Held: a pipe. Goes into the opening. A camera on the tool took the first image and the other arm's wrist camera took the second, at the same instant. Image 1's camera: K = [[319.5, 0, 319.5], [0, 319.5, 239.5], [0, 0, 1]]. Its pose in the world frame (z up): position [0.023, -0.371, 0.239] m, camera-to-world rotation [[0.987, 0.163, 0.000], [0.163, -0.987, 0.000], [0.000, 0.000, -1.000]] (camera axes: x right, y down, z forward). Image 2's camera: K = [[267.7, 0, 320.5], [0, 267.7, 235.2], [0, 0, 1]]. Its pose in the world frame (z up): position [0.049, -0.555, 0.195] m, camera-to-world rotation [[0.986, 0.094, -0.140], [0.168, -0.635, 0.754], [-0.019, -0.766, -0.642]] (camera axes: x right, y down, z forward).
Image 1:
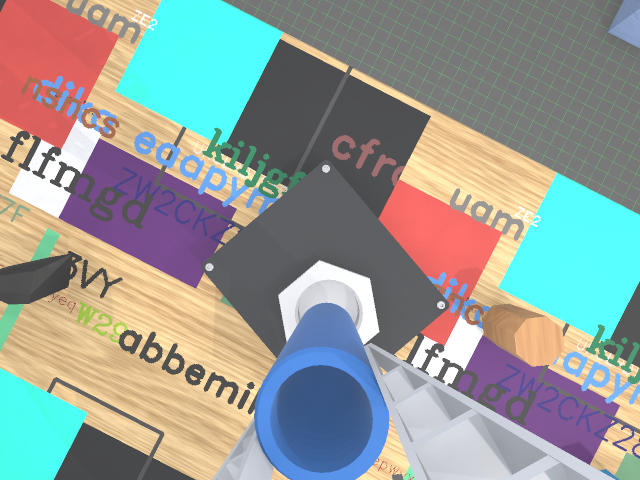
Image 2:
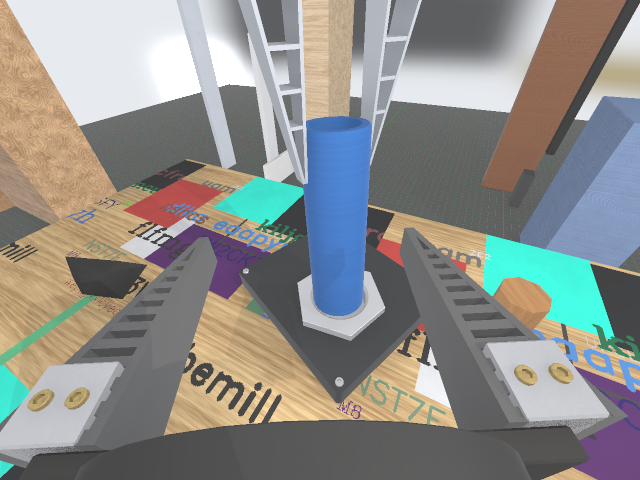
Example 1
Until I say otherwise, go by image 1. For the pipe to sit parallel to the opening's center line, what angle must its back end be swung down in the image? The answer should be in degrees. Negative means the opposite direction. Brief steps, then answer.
Tip at (326, 331)
50 mm back along its center line: (325, 350)
If it were straight, that would be at (328, 360)
The difference has a component of 9.5 px up in the image
At about 2.01 px/mm, that's 9.5 / 2.01 = 4.7 mm
Its back end leans asin(4.7 / 50) = 5° that way, so its tip points down in the image
Answer: 5

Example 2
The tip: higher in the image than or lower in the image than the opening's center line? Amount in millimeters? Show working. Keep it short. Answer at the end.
Tip at (326, 331), opening at (328, 313)
Gap along the axis ≈ 9.7 mm
Pushed straight in, it lands at (326, 327)
Its miss has a component of 13.7 px down in the image
Scale that way ≈ 1.46 px/mm
Offset = 13.7 / 1.46 = 9.4 mm
Answer: Lower, 9.4 mm

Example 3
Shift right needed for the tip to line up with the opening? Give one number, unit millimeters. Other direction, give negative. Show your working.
Tip at (326, 331), opening at (328, 313)
Gap along the axis ≈ 9.7 mm
Pushed straight in, it lands at (326, 327)
Its miss has a component of 2.5 px left
Scale that way ≈ 1.46 px/mm
Offset = 2.5 / 1.46 = 1.7 mm
Answer: 1.7
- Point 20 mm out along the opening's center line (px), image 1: (329, 321)
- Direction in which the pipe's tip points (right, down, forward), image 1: [0.03, 0.09, 0.99]
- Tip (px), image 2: (338, 296)
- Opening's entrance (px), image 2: (339, 294)
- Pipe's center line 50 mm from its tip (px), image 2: (336, 242)
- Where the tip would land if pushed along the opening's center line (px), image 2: (337, 304)
